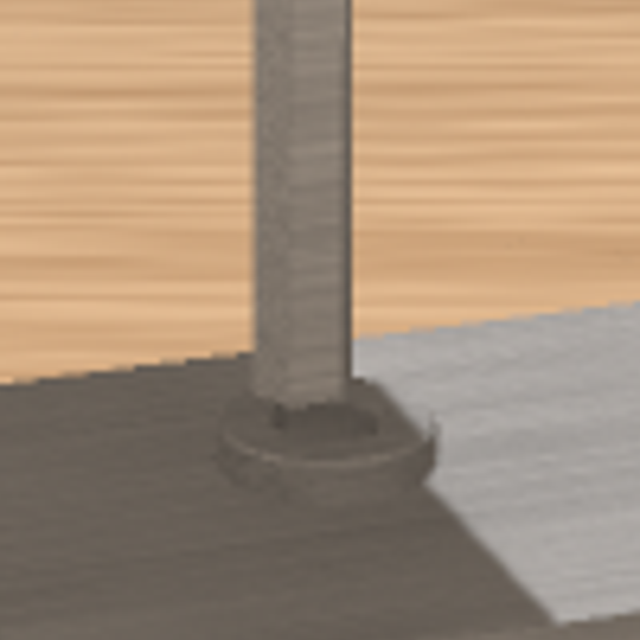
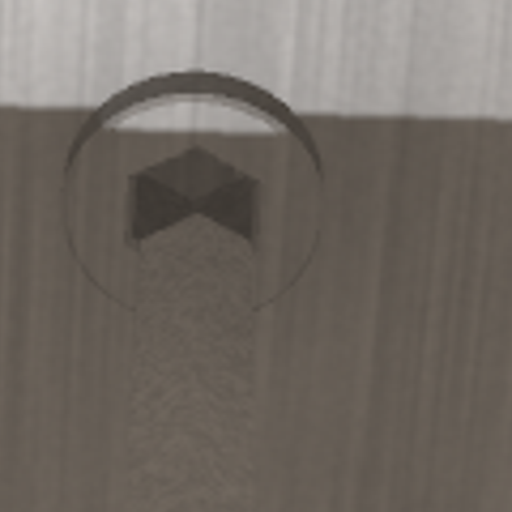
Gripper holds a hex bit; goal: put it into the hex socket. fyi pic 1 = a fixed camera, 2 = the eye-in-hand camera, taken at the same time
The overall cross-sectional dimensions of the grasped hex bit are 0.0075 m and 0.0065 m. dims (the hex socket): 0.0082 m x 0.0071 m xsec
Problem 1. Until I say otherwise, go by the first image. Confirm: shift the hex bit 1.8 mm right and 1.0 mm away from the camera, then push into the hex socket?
Yes. It's already straight, so go ahead.
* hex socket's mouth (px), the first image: (326, 417)
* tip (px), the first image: (301, 391)
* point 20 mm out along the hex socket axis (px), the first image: (328, 153)
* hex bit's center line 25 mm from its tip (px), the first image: (302, 59)
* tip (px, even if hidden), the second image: (196, 264)
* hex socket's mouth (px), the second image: (193, 214)
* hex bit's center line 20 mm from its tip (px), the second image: (190, 460)
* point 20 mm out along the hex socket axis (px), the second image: (187, 401)
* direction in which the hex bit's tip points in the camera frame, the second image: [-0.02, -0.38, 0.93]
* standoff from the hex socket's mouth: 2.4 mm
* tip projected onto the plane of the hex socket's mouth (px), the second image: (196, 244)
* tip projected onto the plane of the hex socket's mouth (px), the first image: (301, 423)
